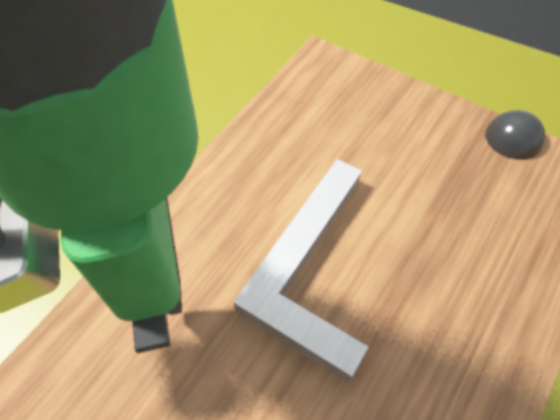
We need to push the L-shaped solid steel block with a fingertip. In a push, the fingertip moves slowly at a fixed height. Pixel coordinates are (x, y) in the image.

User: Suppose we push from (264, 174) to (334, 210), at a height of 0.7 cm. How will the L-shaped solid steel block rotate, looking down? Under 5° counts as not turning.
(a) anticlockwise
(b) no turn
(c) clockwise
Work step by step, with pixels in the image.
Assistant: In the image, it goes mostly right.
The center of mass is at (305, 267).
The push's line passes above the center of mass.
Pushing right, above the center of mass, turns it clockwise.
Answer: c
